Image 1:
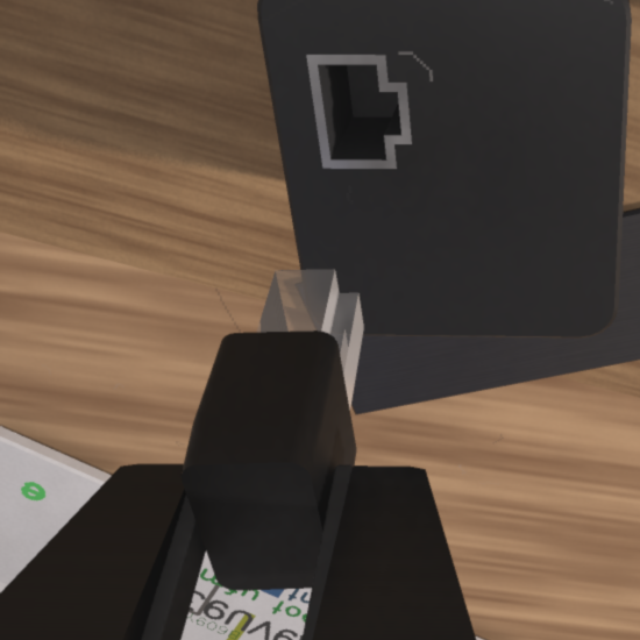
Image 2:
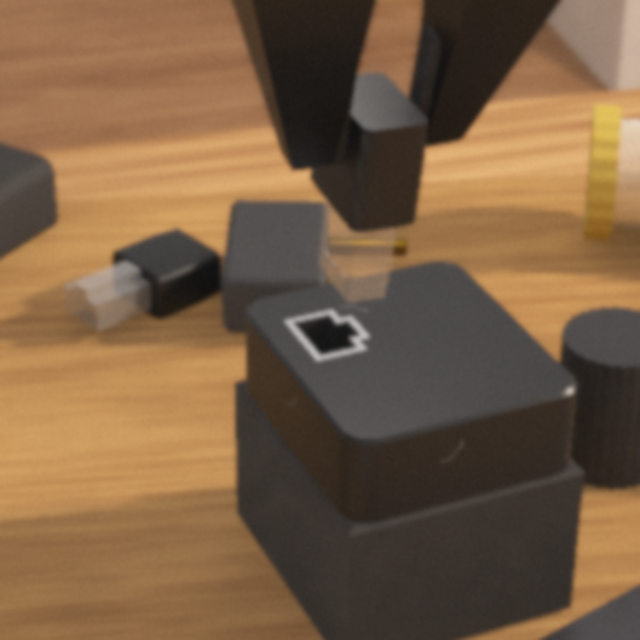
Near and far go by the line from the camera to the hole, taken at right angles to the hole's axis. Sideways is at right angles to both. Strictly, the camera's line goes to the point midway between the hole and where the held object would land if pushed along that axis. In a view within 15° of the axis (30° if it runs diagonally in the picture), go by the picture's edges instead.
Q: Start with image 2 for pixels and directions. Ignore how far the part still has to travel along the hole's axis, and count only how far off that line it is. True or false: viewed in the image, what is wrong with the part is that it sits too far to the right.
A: True
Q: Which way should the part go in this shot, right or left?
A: It should go left.
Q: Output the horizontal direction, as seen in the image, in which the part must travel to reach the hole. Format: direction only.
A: left
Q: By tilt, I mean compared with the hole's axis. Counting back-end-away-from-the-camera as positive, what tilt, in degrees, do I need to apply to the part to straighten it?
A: 3 degrees
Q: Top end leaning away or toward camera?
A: toward
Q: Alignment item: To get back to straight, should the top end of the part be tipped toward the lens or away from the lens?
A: The top end should be tipped 3° away from the lens.
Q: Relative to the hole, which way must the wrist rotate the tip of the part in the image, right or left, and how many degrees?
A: Right, 6 degrees
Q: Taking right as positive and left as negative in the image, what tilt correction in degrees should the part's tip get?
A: 6°
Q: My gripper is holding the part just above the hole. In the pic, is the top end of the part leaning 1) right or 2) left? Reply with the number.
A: 1
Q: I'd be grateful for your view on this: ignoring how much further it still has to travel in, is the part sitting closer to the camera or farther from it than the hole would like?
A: closer
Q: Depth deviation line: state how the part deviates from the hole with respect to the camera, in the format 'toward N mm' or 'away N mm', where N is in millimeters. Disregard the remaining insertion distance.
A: toward 16 mm
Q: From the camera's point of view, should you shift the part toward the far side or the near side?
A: The far side
